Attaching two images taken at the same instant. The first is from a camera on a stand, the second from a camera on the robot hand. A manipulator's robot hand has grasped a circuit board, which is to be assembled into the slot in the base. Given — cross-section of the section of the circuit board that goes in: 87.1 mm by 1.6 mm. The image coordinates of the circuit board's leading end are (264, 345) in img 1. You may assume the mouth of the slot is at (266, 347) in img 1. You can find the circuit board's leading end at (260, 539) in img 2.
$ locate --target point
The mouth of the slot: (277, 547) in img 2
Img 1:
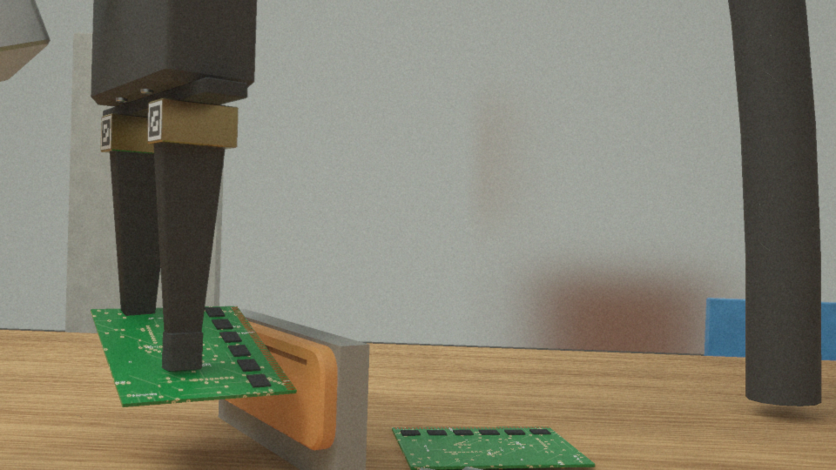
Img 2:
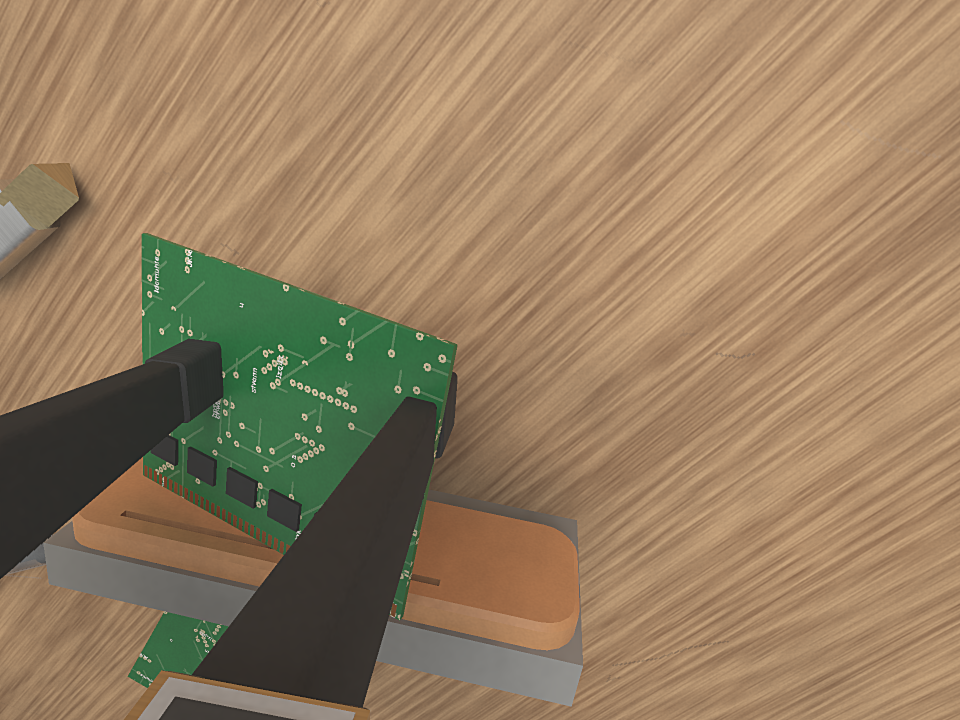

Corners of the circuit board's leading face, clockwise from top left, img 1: (238, 307), (295, 387), (294, 391), (238, 310)
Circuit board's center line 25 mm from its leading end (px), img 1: (210, 348)
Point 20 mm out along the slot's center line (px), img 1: (225, 350)
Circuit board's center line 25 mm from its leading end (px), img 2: (267, 457)
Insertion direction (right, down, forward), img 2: [-0.15, 0.92, 0.35]
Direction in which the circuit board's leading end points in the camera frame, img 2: [-0.19, 0.91, 0.36]
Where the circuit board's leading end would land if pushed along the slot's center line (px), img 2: (260, 548)
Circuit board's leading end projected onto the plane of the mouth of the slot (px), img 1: (269, 345)
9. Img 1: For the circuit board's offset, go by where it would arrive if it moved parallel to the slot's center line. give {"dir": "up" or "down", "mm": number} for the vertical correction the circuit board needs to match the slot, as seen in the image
{"dir": "down", "mm": 1.1}
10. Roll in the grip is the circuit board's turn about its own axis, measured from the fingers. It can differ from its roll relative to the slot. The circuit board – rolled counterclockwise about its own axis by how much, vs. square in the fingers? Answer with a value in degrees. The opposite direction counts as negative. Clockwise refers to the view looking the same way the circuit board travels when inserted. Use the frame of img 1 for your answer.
-18
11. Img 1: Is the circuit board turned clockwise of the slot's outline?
Yes.
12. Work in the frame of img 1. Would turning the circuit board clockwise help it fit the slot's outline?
No.
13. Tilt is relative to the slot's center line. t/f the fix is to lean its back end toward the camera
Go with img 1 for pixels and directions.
true
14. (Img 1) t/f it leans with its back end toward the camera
false
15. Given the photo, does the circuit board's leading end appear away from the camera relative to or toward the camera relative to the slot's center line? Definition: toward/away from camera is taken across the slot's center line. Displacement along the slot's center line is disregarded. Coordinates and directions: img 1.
Toward
